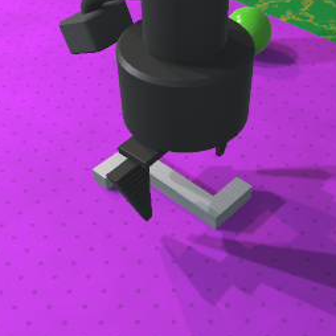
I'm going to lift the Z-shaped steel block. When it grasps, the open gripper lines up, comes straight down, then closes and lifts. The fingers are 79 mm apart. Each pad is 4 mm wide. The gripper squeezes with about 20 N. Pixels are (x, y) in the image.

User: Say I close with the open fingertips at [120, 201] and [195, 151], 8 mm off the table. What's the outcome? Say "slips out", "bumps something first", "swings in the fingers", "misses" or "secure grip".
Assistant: secure grip
